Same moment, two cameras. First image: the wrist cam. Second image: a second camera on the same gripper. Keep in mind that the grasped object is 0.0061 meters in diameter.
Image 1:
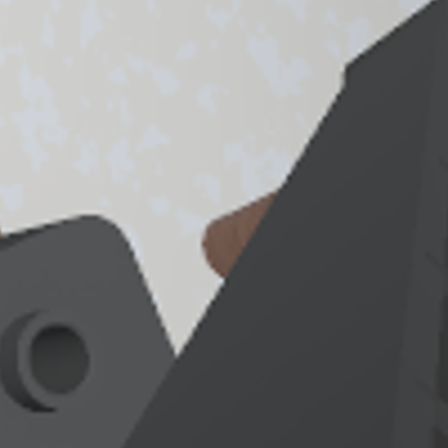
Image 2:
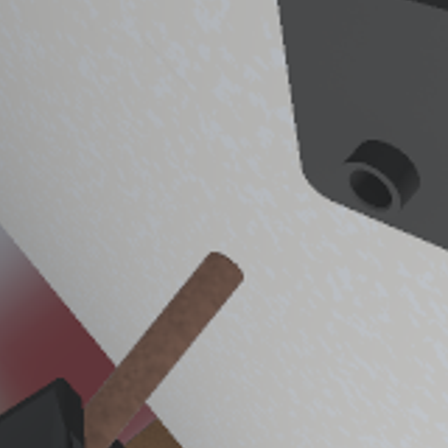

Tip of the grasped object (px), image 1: (228, 250)
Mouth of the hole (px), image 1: (61, 359)
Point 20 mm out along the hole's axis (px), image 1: (174, 342)
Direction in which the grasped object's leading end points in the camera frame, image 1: [-0.61, 0.39, 0.69]
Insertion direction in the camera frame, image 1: [-0.65, 0.27, 0.71]
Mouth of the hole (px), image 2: (368, 190)
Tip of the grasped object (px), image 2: (227, 264)
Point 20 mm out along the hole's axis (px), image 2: (274, 298)
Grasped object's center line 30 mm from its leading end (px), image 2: (92, 432)
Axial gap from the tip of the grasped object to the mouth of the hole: 16.2 mm
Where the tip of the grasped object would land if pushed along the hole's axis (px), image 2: (299, 184)
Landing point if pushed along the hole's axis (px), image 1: (136, 269)
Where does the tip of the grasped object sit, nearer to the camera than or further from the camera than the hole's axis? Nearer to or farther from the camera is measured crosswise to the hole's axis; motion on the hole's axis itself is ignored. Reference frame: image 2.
Further
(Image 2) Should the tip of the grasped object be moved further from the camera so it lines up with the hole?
No
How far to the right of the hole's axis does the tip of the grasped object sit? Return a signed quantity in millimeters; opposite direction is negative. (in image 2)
-7.7
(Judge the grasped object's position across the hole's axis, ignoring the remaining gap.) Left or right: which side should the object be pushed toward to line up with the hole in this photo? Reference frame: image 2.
right
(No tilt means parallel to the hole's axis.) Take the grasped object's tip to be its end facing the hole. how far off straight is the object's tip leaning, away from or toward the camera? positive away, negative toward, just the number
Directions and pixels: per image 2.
-7°
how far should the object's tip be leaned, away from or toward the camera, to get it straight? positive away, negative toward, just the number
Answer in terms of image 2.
+7°
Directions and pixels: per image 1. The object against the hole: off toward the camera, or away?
away
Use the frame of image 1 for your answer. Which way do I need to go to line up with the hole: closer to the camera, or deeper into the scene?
Closer to the camera.
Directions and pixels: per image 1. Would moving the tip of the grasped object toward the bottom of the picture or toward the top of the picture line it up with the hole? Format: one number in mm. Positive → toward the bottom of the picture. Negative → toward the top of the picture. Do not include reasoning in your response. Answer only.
7.3
